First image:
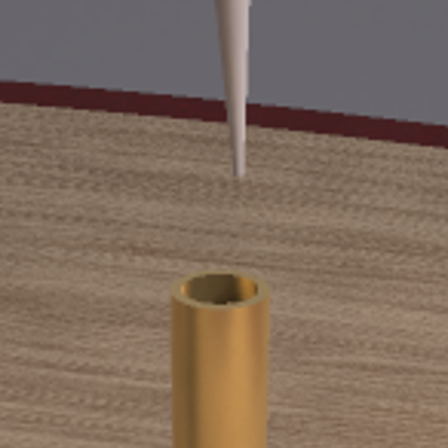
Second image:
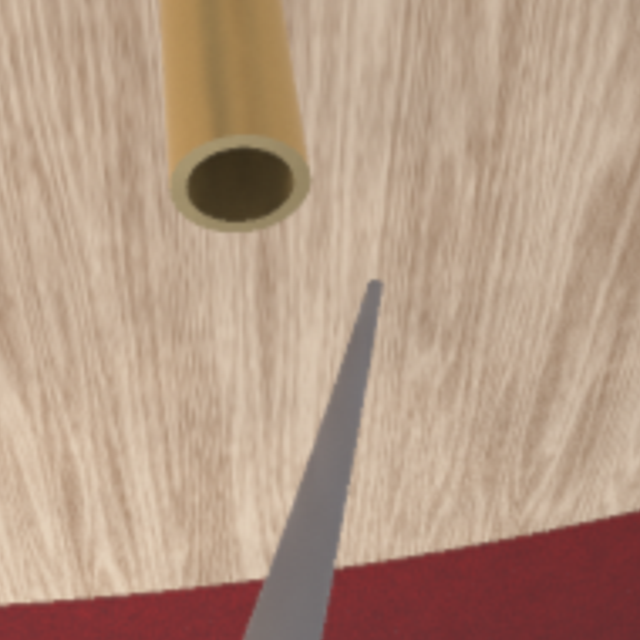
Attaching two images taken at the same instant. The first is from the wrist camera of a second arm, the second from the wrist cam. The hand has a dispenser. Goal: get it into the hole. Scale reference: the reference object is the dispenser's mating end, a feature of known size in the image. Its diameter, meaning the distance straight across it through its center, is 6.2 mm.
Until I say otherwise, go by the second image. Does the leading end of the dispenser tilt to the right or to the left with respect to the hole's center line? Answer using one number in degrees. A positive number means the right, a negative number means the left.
18

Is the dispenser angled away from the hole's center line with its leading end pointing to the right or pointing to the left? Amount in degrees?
right, 18 degrees

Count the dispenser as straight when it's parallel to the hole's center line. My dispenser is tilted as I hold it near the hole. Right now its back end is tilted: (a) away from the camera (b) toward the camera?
b
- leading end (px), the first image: (238, 173)
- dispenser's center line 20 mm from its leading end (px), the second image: (325, 483)
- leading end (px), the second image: (375, 284)
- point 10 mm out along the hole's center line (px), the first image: (220, 211)
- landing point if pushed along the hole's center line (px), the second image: (356, 186)
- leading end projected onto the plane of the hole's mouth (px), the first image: (237, 258)

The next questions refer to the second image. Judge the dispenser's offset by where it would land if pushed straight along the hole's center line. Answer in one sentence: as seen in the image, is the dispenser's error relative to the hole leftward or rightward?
Its error is rightward.

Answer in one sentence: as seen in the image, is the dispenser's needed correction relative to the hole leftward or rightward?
Its needed correction is leftward.
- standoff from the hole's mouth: 11 mm

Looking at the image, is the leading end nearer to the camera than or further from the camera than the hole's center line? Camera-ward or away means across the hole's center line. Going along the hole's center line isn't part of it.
further

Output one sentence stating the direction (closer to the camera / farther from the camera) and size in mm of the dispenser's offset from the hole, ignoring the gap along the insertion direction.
The dispenser is 2 mm farther from the camera.
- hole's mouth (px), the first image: (220, 288)
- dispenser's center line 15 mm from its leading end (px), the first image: (234, 72)
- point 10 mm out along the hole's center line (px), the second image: (249, 272)
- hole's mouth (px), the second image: (240, 185)
